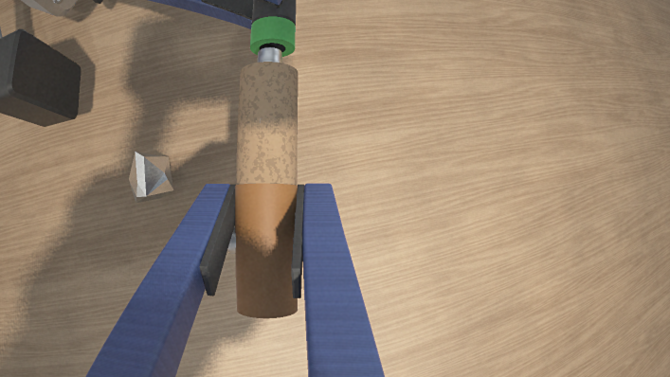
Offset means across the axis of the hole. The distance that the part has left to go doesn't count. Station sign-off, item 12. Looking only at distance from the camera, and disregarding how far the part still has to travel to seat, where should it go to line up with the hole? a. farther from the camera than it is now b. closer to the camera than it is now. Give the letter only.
a
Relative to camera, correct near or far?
Far
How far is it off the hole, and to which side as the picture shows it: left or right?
1 mm to the left
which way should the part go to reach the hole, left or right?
right
